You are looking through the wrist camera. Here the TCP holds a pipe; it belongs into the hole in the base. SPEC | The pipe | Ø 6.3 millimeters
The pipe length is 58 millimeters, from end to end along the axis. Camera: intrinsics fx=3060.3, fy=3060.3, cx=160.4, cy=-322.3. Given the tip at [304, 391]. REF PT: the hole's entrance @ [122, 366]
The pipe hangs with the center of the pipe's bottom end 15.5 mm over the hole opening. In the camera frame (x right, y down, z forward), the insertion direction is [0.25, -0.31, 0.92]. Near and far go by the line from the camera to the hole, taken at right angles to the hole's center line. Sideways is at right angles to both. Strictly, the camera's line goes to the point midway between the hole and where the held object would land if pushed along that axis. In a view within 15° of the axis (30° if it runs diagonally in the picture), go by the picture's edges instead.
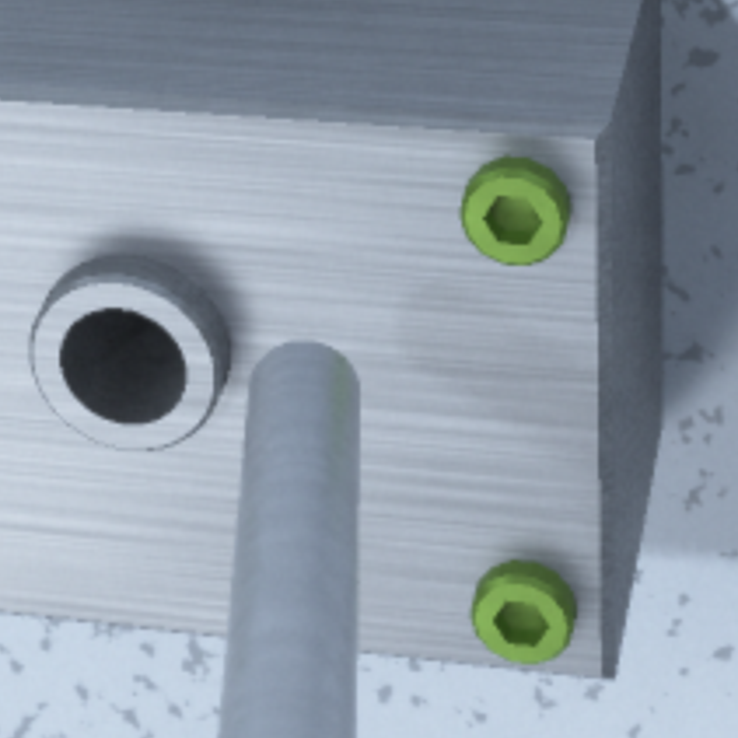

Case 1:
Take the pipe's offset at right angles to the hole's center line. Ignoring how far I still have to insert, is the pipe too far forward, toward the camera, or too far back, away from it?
It's too far forward.
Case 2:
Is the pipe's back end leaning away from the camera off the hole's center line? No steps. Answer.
No
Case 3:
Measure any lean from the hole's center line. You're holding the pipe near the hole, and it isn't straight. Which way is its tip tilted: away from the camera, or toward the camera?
away
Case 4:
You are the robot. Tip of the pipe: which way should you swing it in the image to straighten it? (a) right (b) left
a
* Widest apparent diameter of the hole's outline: 133 px
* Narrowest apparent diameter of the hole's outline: 111 px
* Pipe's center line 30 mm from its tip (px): [289, 689]
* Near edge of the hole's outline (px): [145, 315]
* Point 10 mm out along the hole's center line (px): [79, 453]
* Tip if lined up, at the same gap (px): [53, 504]
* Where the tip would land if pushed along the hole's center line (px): [357, 257]
